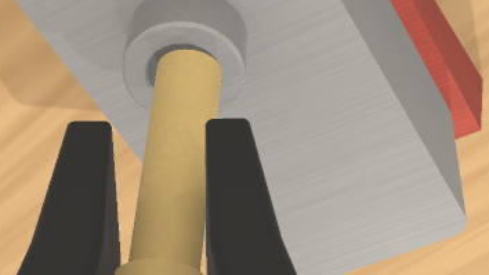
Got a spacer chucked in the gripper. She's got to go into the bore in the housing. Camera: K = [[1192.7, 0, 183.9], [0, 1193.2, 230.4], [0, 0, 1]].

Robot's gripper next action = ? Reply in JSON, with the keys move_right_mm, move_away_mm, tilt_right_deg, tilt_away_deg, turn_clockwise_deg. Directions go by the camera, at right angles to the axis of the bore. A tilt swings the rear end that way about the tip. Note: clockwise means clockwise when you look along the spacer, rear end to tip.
{"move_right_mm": -0.6, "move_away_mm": 1.5, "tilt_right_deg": 1, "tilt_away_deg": -14, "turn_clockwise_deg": 0}
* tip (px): [189, 70]
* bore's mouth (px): [183, 75]
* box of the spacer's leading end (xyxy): [157, 49, 221, 91]
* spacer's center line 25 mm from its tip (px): [164, 266]
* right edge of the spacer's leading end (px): [221, 74]
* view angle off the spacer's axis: 51°
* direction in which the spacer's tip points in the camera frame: [0.10, -0.85, 0.52]
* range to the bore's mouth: 13.4 cm
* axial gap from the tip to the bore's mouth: 1.0 mm
